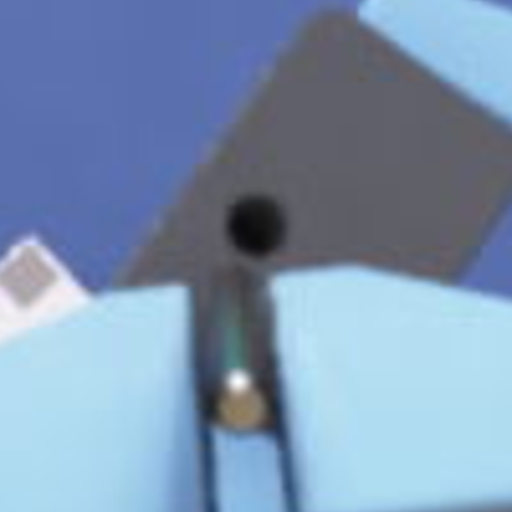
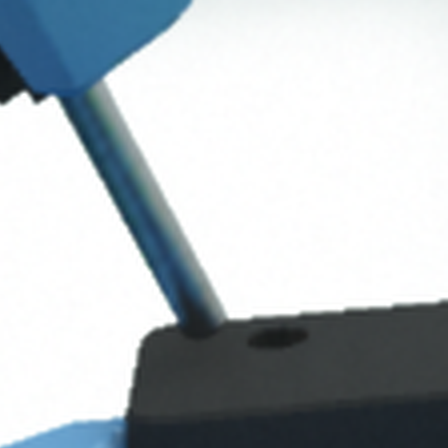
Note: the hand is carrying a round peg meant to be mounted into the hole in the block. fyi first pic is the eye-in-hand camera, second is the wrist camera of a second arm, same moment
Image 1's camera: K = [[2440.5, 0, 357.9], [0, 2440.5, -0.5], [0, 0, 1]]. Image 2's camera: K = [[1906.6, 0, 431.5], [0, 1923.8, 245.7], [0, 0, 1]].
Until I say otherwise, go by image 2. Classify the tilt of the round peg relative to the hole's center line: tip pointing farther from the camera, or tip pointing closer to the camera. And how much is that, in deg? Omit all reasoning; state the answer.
farther, 6°
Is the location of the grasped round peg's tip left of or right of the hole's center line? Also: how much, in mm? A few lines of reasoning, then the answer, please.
Tip at (208, 329), hole at (276, 337)
Gap along the axis ≈ 1.6 mm
Pushed straight in, it lands at (210, 347)
Its miss has a component of 66.4 px left
Scale that way ≈ 11.92 px/mm
Offset = 66.4 / 11.92 = 5.6 mm
Answer: left, 5.6 mm
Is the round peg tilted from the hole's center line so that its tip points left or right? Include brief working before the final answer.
Tip at (208, 329)
20 mm back along its center line: (99, 124)
If it were straight, that would be at (184, 94)
The difference has a component of 87.1 px left
At about 12.62 px/mm, that's 87.1 / 12.62 = 6.9 mm
Its rear end leans asin(6.9 / 20) = 20° that way, so its tip points right
Answer: right
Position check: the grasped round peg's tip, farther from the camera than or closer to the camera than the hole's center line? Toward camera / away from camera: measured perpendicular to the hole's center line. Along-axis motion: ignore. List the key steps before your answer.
Tip at (208, 329), hole at (276, 337)
Gap along the axis ≈ 1.6 mm
Pushed straight in, it lands at (210, 347)
Its miss has a component of 3.5 px closer to the camera
Scale that way ≈ 4.05 px/mm
Offset = 3.5 / 4.05 = 0.9 mm
Answer: closer
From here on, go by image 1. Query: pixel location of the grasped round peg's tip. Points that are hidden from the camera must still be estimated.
(232, 288)
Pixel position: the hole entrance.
(258, 225)
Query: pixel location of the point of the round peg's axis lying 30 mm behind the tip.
(241, 406)
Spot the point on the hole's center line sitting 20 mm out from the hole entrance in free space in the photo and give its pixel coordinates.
(296, 193)
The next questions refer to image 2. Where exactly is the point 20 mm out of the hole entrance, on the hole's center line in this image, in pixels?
(254, 105)
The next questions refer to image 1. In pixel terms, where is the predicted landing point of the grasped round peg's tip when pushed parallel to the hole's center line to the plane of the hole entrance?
(229, 290)
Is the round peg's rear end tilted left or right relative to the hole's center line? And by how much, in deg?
left, 6°
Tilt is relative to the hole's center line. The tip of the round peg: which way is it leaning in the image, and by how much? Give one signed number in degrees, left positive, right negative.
-6°
